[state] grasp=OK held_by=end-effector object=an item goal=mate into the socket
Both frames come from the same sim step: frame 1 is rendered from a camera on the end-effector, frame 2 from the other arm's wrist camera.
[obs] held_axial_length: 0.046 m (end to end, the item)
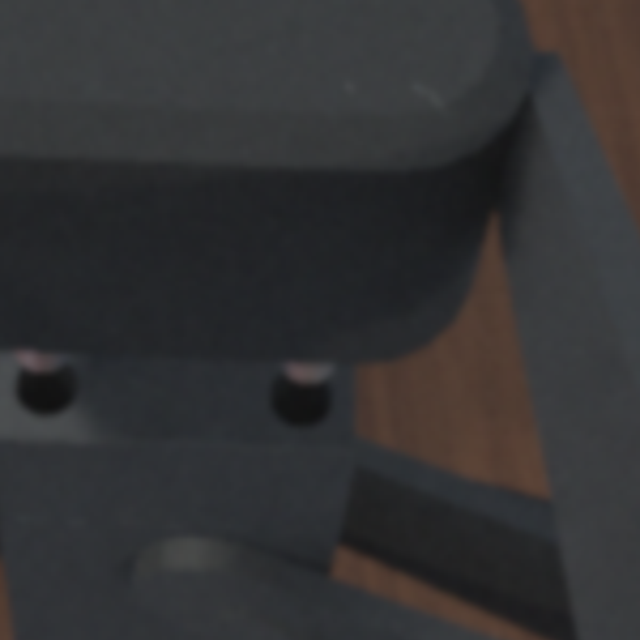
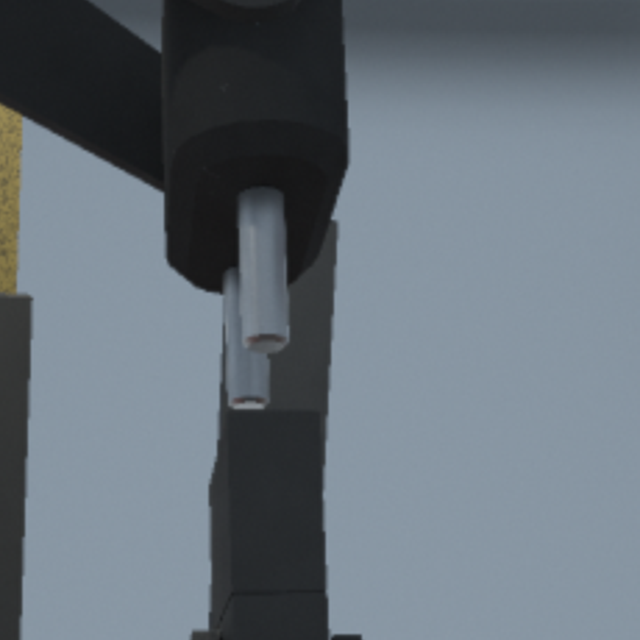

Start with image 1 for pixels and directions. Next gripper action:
It's lined up and straight, so guide it straight in.
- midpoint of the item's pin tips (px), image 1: (175, 351)
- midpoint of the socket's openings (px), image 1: (173, 391)
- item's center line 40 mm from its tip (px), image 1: (186, 63)
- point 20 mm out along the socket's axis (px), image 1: (178, 272)
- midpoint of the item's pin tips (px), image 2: (256, 379)
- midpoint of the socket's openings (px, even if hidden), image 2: (259, 448)
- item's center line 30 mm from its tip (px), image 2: (247, 101)
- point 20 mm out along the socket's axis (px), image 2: (252, 257)
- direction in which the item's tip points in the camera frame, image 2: [0.03, 0.98, -0.21]
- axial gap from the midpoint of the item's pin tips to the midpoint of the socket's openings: 7 mm
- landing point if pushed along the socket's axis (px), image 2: (259, 448)
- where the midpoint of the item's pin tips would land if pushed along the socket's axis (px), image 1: (173, 391)
